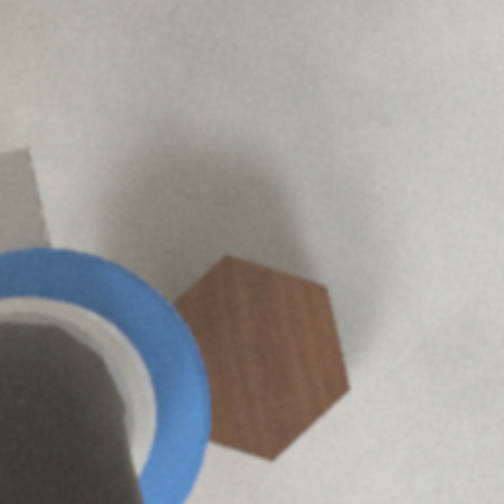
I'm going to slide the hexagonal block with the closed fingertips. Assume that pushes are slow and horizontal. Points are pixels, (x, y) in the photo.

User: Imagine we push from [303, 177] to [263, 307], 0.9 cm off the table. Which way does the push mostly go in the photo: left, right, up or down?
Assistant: down

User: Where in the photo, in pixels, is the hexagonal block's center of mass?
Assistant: [248, 357]

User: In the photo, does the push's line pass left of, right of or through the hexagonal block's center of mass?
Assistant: Through it

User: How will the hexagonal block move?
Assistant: It slides along with almost no turn.
